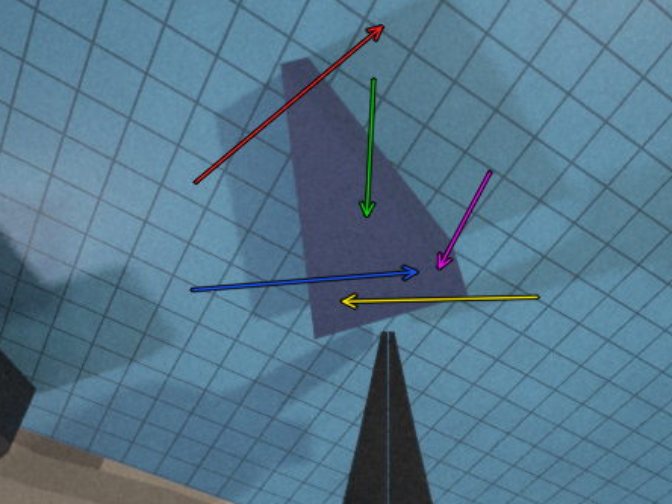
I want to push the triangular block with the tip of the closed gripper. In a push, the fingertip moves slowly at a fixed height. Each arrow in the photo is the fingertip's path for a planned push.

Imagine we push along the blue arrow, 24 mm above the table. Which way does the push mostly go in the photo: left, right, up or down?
right

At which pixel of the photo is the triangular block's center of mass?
(362, 221)

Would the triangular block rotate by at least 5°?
Yes.
